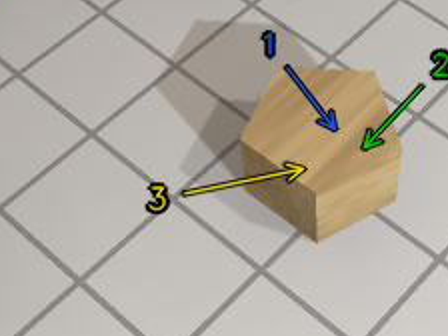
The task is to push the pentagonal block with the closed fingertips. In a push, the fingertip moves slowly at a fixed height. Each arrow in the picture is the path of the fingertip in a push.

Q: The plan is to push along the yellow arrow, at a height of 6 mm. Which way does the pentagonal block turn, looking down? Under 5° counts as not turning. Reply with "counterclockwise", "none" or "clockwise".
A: none
